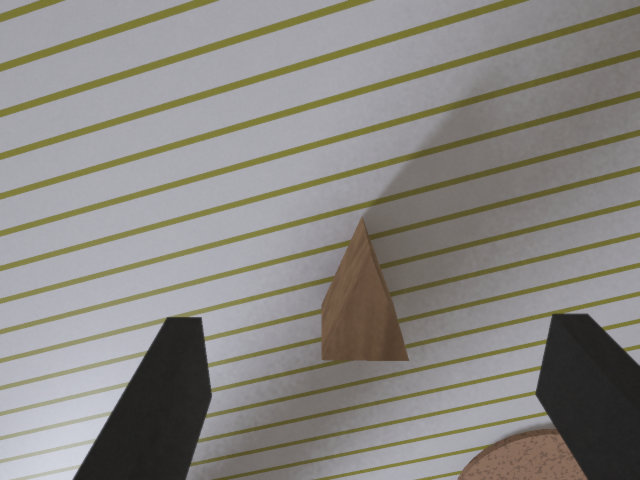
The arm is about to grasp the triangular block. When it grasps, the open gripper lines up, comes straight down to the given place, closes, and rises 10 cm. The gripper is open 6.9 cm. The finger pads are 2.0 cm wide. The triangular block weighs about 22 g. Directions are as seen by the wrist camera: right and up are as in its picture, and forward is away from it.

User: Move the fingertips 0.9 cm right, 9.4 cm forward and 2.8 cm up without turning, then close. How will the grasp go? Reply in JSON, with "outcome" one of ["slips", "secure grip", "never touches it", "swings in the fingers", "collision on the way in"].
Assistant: {"outcome": "secure grip"}

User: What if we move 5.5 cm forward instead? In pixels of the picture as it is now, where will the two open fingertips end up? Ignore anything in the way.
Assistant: (248, 313) and (460, 312)

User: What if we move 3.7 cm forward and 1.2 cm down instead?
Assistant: (240, 366) and (480, 364)

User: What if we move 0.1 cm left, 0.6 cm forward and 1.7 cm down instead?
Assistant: (211, 427) and (525, 425)
